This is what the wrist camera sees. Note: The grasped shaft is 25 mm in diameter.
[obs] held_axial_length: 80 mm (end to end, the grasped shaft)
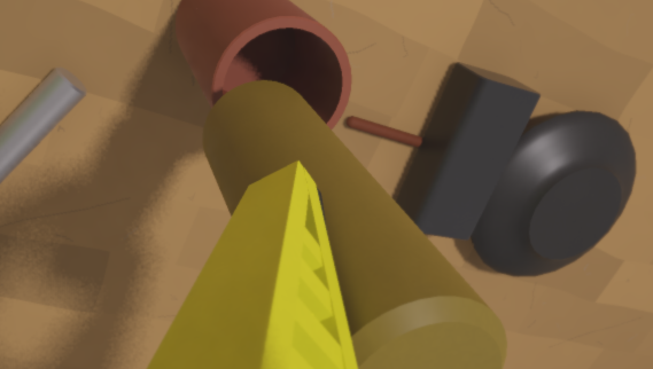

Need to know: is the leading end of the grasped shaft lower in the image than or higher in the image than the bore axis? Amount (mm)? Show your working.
Leading end at (257,132), bore at (284,90)
Gap along the axis ≈ 8.5 mm
Pushed straight in, it lands at (248,118)
Its miss has a component of 23.8 px toward the bottom of the picture
Scale that way ≈ 4.07 px/mm
Offset = 23.8 / 4.07 = 5.8 mm
=> Lower, 5.8 mm
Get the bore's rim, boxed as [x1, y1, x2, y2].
[223, 27, 342, 147]
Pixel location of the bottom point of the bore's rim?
(284,146)
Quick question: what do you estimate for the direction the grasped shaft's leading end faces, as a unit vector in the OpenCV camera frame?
[-0.29, -0.48, 0.83]
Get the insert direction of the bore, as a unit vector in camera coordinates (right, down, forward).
[-0.29, -0.48, 0.83]
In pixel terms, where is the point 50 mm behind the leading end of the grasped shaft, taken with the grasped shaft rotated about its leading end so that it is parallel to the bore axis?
(334,255)
